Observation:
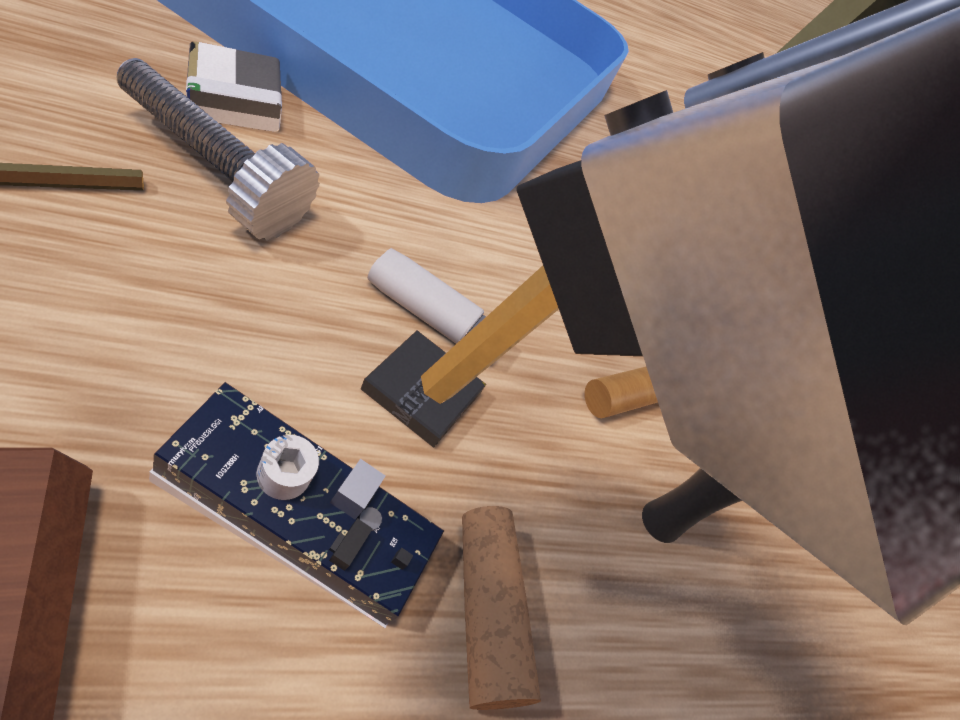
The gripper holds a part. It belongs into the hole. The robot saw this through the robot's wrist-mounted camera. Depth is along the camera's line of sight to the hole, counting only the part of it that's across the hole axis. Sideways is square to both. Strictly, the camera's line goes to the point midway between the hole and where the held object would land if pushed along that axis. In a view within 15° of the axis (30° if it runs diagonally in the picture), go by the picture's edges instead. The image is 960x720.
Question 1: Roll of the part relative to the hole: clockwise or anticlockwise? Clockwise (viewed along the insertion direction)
Clockwise
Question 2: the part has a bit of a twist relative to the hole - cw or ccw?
cw
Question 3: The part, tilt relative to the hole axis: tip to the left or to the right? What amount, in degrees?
Left, 9°
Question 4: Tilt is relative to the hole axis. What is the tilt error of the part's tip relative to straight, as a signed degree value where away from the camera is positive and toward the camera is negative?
-7°
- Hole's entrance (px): [291, 460]
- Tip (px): [435, 387]
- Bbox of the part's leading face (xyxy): [420, 371, 450, 404]
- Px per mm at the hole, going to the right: 4.5
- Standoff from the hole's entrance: 53 mm
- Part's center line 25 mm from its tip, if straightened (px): [500, 301]
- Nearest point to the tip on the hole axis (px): [351, 336]
